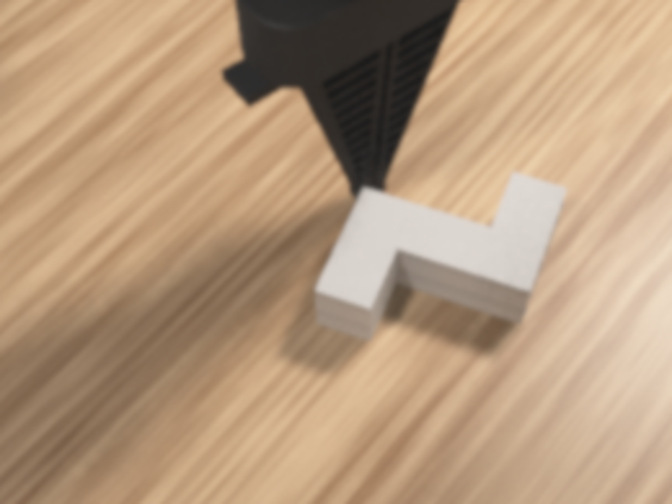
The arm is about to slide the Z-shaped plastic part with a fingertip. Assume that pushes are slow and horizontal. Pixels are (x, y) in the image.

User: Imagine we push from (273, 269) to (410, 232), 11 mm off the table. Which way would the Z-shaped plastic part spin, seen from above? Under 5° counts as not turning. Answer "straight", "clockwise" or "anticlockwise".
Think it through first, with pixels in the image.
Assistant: In the image, it goes mostly right.
The center of mass is at (442, 255).
The push's line passes above the center of mass.
Pushing right, above the center of mass, turns it clockwise.
Answer: clockwise
